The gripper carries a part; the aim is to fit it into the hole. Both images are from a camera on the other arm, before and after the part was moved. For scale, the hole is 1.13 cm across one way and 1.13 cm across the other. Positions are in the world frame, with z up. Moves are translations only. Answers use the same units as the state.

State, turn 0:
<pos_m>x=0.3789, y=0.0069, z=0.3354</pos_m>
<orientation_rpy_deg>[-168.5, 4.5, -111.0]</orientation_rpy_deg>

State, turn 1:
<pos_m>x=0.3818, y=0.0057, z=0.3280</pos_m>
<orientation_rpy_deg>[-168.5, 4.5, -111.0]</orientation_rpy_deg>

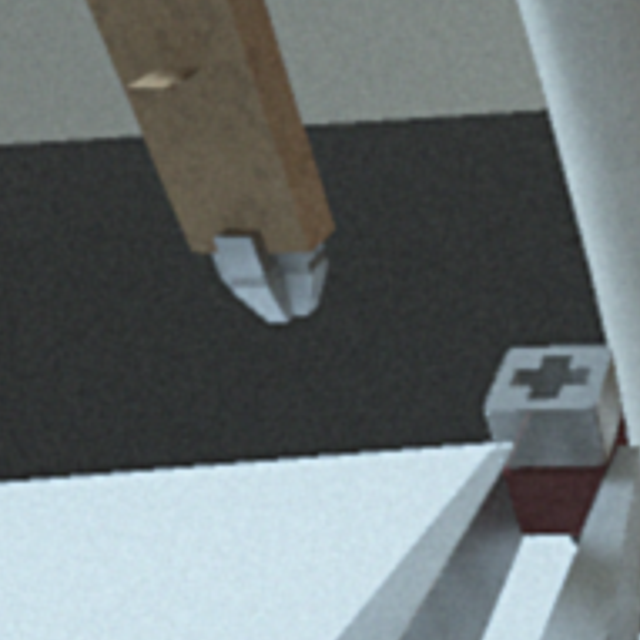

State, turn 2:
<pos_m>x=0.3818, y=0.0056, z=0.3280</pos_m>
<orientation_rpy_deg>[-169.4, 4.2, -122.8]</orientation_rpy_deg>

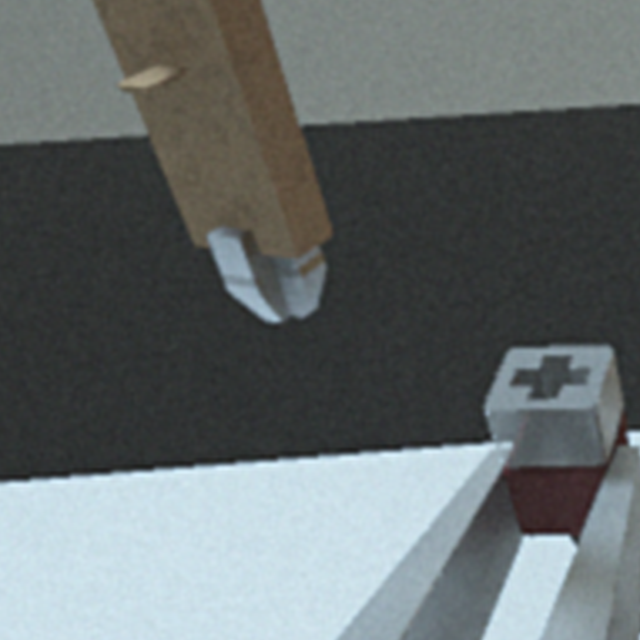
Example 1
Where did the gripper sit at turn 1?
x=0.3818, y=0.0057, z=0.3280
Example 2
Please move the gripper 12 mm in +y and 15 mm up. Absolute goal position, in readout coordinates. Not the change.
x=0.3818, y=0.0176, z=0.3430
